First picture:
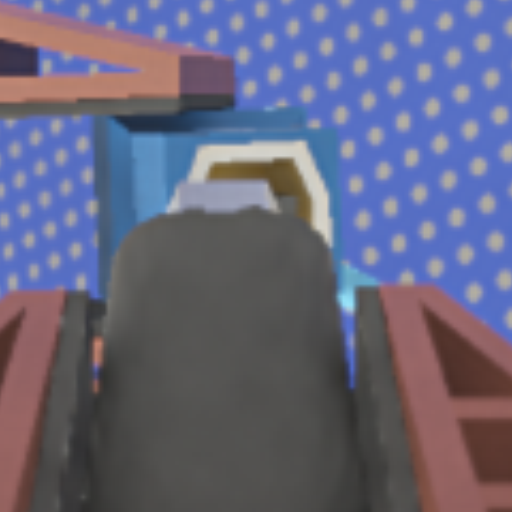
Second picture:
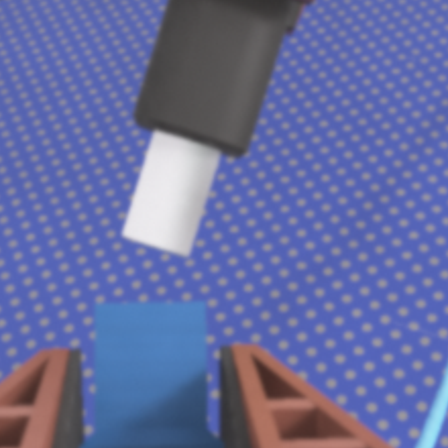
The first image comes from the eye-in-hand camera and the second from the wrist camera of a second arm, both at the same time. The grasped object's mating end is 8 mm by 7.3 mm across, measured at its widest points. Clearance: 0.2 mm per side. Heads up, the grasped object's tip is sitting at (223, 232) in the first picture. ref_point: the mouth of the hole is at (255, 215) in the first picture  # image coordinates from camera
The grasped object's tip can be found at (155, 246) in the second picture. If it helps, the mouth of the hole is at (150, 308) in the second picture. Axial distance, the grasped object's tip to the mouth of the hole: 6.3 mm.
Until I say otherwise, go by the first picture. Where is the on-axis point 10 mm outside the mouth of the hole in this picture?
(289, 222)
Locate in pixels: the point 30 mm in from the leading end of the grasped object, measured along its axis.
(225, 448)
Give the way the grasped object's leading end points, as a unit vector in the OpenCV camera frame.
[-0.10, -0.32, 0.94]
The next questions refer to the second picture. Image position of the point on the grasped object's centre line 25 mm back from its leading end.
(224, 24)
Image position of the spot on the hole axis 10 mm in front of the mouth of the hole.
(149, 219)
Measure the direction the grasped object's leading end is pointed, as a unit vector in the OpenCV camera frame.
[-0.30, 0.95, 0.04]
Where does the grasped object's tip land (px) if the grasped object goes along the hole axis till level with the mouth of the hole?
(156, 304)
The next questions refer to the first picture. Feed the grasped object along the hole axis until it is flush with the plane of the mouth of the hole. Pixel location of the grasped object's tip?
(204, 227)
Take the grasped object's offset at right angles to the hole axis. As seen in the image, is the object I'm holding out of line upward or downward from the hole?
downward
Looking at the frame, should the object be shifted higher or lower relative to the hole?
Higher
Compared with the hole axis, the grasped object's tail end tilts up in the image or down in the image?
Down
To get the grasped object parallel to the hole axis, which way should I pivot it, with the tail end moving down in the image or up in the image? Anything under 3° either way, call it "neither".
Up
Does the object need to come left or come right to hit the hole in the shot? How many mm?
Right, 3.6 mm
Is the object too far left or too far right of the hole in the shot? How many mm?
Left, 3.6 mm
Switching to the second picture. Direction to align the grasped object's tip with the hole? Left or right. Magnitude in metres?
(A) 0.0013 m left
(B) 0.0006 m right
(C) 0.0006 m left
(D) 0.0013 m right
C
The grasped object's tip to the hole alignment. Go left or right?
Left
